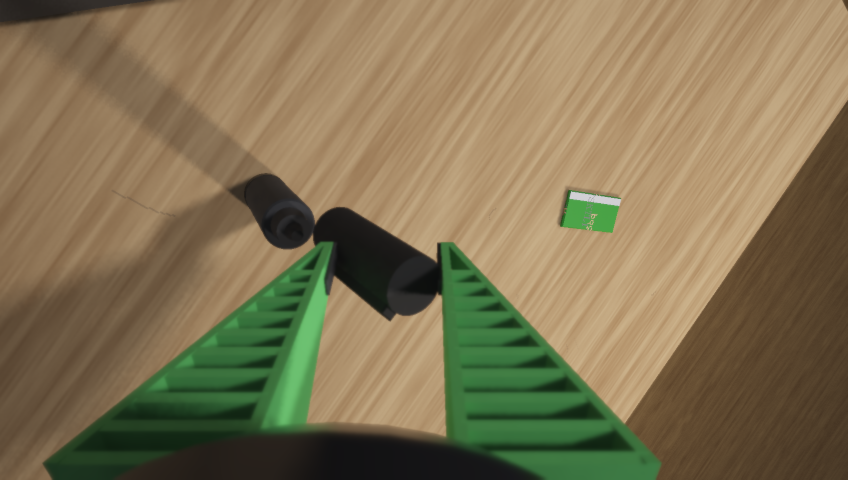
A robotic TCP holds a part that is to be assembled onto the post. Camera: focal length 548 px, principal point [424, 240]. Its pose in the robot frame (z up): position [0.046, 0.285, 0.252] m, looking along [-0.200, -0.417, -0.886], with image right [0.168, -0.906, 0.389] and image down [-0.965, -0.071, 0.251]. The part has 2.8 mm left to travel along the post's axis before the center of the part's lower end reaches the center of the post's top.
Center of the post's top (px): [297, 235]
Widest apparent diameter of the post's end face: 12 px
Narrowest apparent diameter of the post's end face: 11 px
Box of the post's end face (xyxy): [291, 230, 303, 241]
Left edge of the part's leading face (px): [312, 236]
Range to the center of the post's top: 15.0 cm
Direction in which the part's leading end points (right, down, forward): [-0.57, -0.33, 0.75]
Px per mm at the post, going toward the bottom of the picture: 3.6
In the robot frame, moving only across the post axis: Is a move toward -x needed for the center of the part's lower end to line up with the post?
Yes
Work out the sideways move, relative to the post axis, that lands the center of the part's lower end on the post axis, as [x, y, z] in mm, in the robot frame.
[-2.6, 9.7, 0.0]
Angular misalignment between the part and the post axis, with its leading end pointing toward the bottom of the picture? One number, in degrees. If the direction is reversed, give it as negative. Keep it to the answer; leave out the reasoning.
-6
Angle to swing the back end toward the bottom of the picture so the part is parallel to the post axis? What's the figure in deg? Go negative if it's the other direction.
-6
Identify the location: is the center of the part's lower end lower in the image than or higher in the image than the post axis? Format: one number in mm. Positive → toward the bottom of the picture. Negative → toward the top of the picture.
-0.8
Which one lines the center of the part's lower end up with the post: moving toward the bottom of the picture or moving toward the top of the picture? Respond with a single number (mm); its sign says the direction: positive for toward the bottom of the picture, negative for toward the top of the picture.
+0.8
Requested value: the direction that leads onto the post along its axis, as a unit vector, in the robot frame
[0.00, 0.00, -1.00]
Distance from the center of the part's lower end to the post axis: 10.1 mm
